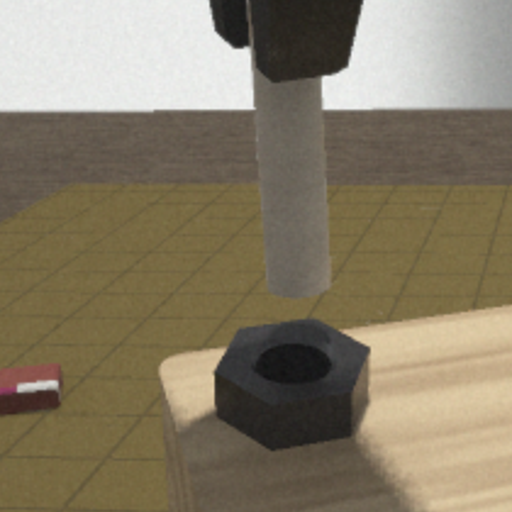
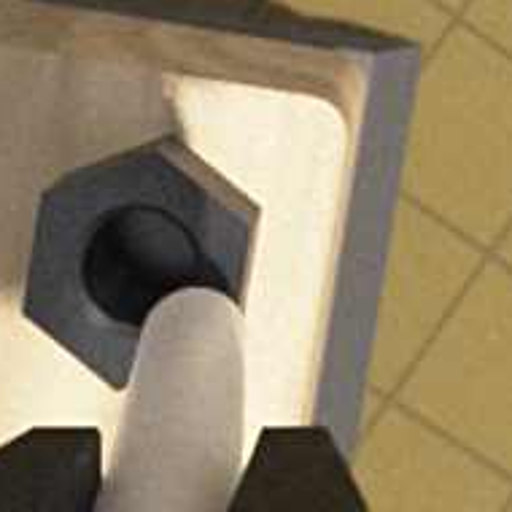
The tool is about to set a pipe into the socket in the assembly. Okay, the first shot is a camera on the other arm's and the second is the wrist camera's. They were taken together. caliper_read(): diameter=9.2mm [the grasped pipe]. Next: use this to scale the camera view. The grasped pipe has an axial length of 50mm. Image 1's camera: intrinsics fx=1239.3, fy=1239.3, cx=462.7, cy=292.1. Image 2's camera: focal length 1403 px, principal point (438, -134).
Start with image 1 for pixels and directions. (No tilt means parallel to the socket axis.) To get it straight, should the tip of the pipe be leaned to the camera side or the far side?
Lean it 6.2° to the far side.
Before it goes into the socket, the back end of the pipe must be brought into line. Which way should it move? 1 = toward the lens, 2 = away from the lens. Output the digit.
1
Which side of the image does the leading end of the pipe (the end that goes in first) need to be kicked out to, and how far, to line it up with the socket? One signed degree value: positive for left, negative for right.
3.2°
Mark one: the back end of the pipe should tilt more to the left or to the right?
right
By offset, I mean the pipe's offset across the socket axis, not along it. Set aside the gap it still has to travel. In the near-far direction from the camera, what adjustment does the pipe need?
Move it nearer the camera.
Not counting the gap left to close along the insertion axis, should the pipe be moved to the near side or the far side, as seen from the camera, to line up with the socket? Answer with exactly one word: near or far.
near
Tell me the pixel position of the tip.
(299, 284)
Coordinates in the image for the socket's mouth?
(293, 359)
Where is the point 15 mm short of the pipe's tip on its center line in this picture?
(293, 186)
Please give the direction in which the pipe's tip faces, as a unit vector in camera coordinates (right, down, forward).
[0.00, 0.90, 0.43]
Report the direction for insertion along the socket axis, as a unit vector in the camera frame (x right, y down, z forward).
[-0.07, 0.86, 0.51]
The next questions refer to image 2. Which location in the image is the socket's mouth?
(136, 271)
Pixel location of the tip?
(195, 341)
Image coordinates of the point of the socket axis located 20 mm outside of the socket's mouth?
(81, 345)
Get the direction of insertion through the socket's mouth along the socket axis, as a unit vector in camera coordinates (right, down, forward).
[0.00, 0.00, 1.00]
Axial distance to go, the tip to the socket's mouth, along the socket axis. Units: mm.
7.7 mm
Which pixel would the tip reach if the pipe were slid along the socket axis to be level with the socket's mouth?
(209, 313)
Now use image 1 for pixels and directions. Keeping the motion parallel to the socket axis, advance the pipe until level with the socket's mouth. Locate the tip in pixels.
(298, 329)
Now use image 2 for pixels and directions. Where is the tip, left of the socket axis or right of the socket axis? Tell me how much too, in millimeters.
6.8 mm right
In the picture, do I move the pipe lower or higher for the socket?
Move it higher in the picture.
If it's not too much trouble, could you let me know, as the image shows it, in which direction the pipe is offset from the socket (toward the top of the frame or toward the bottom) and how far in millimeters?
Toward the bottom of the frame, 3.9 mm
